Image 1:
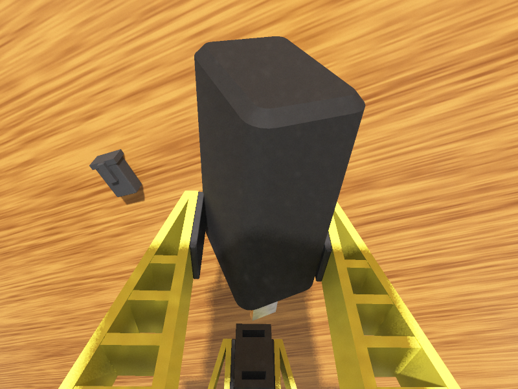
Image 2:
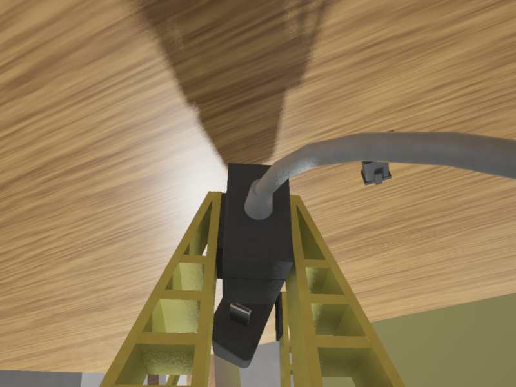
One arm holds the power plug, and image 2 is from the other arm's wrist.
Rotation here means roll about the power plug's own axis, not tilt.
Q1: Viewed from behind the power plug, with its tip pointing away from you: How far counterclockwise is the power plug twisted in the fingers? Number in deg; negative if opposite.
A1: 23
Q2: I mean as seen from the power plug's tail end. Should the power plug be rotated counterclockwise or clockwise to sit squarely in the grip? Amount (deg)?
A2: clockwise, 23°
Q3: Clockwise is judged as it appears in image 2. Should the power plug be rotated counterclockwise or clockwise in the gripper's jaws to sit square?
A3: counterclockwise
